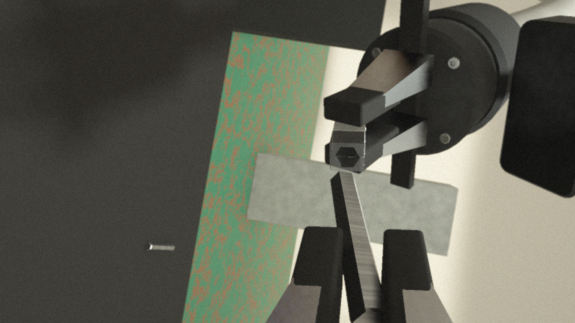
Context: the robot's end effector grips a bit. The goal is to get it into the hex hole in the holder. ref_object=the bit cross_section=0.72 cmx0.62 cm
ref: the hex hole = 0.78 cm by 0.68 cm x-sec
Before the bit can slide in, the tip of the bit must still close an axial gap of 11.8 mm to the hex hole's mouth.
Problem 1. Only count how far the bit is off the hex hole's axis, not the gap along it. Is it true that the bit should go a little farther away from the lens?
No
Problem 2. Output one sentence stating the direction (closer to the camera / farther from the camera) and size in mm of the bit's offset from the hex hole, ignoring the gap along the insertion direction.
The bit is 1.4 mm farther from the camera.
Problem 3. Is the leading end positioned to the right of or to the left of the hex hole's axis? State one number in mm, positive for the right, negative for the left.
-0.4
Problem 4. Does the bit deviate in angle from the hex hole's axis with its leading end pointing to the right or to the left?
left
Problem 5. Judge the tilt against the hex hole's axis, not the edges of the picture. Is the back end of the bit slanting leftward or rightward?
It slants rightward.
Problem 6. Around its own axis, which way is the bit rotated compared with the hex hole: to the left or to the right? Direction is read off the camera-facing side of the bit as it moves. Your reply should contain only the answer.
right
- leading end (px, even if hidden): (342, 180)
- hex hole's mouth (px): (347, 157)
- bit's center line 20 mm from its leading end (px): (351, 225)
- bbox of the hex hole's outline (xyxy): [334, 147, 359, 167]
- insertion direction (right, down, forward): [0.04, -0.40, 0.91]
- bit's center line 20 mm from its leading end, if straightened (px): (336, 224)
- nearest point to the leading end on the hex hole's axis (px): (344, 176)
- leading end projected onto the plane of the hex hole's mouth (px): (345, 161)
